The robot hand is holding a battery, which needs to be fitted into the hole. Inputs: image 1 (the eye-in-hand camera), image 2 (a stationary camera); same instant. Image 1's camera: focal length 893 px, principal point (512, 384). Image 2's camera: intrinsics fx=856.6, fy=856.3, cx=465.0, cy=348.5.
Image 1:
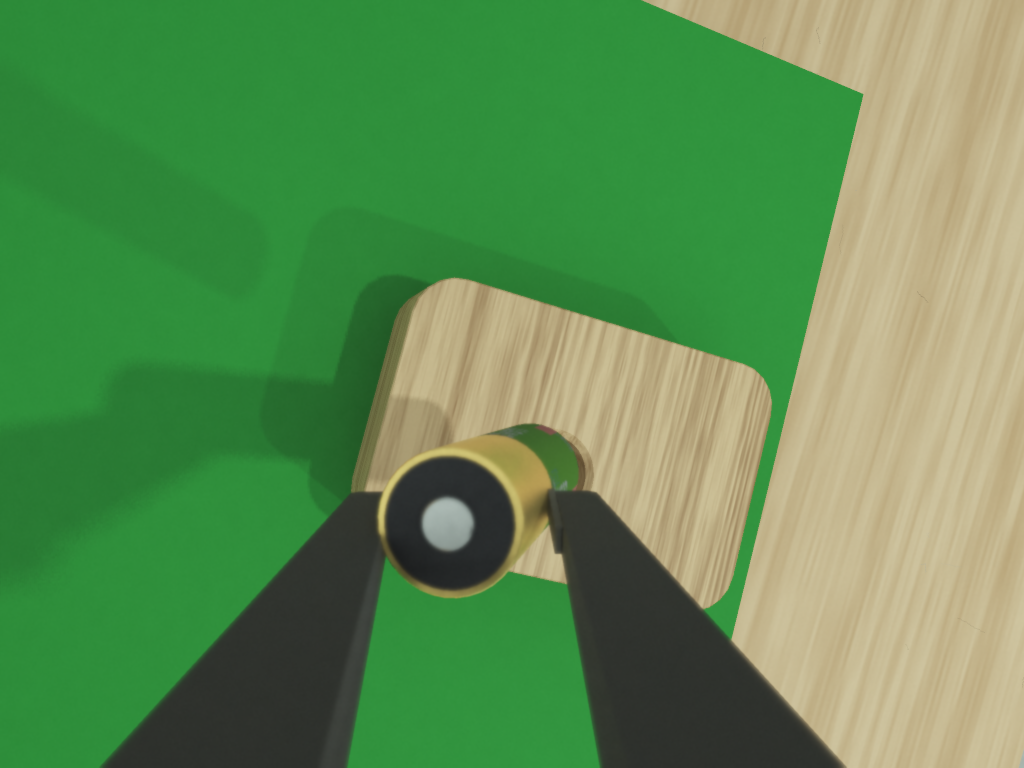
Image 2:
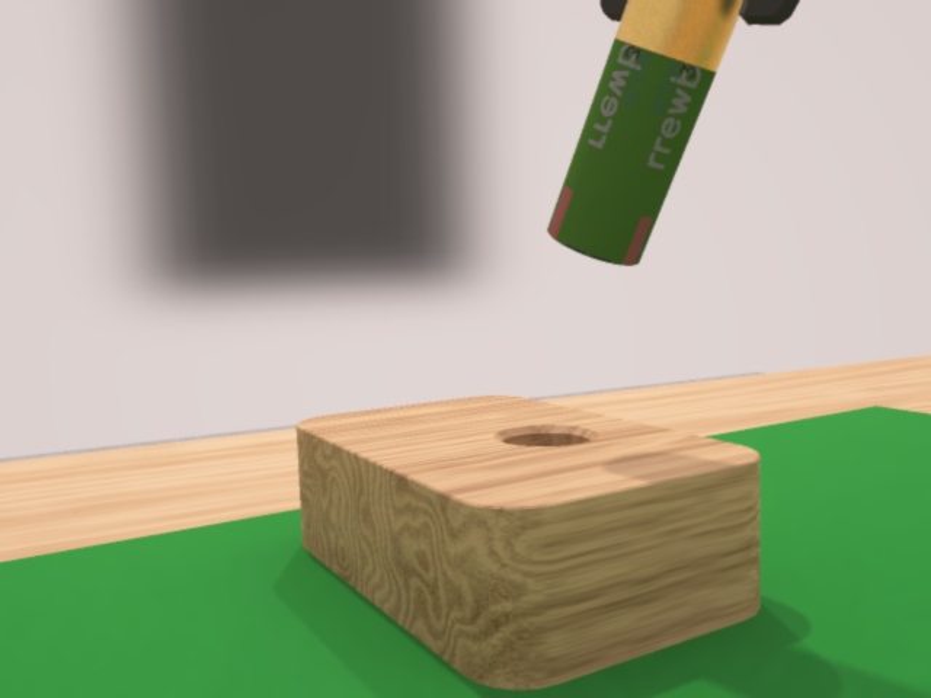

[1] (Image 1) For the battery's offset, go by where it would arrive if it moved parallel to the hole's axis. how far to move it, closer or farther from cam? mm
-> farther, 19 mm
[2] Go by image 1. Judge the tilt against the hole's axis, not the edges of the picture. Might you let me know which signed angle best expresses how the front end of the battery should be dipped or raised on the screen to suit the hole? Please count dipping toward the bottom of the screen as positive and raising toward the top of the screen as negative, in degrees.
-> +8.2°
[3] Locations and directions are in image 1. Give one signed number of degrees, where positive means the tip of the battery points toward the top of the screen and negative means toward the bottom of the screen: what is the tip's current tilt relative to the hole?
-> 8.2
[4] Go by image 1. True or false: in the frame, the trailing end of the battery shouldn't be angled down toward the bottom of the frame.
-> True
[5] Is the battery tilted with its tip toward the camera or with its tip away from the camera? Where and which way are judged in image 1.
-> It's tilted 24.6° with its tip away from the camera.
